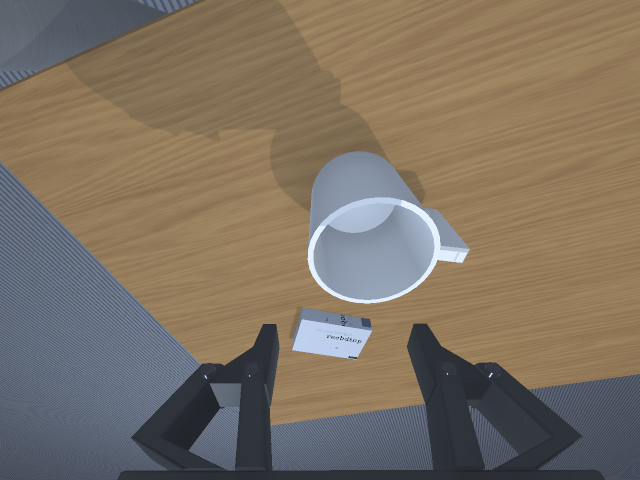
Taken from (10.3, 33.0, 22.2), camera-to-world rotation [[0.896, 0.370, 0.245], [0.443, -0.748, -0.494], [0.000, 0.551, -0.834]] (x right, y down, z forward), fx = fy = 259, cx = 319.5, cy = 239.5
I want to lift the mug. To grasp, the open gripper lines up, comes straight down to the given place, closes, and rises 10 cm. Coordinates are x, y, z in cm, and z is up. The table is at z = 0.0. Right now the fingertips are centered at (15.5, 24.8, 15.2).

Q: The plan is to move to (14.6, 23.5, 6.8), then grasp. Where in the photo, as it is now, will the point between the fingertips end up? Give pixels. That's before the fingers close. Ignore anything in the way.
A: (314, 242)

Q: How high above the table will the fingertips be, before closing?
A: 6.8 cm

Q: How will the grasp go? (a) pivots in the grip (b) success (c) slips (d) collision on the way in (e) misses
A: b

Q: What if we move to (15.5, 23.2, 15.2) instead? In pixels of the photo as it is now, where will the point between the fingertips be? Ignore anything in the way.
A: (326, 355)

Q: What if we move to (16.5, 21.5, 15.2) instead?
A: (329, 379)

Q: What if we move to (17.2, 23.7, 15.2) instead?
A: (364, 359)

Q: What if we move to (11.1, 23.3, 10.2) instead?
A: (259, 255)

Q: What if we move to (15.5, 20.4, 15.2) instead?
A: (302, 384)

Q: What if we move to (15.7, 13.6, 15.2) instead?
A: (262, 434)

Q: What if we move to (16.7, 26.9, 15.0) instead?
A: (395, 311)

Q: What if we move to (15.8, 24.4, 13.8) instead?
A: (343, 319)
